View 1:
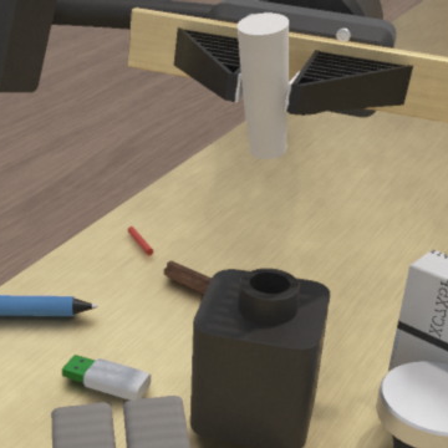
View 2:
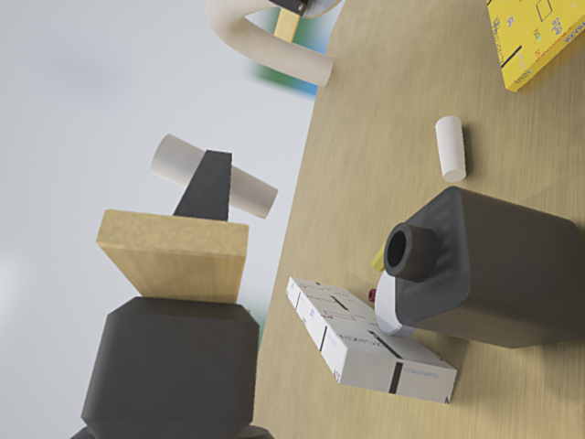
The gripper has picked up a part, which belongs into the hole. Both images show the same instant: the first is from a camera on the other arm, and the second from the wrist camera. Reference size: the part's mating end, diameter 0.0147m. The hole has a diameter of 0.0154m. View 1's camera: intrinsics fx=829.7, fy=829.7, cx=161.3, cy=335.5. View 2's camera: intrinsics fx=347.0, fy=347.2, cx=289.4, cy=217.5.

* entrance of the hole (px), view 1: [269, 283]
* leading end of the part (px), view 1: [267, 149]
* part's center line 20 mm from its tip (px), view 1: [265, 95]
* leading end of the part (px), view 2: [271, 204]
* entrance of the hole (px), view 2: [396, 248]
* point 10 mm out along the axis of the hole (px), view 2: [373, 243]
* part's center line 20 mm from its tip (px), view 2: [222, 181]
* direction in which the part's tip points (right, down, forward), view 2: [0.90, 0.41, 0.15]
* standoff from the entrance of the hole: 54 mm
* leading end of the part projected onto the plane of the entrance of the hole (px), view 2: [402, 238]
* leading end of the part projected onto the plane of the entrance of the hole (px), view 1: [256, 284]
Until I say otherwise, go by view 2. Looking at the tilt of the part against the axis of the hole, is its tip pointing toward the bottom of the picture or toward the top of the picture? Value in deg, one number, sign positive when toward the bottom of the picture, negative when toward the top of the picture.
10
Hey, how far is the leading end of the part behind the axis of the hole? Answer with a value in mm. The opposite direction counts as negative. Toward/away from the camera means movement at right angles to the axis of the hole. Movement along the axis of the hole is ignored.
-3
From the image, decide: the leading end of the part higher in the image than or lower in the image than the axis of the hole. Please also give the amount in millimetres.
higher, 5 mm
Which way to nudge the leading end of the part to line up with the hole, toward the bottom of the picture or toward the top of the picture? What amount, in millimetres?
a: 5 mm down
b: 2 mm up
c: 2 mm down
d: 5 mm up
a
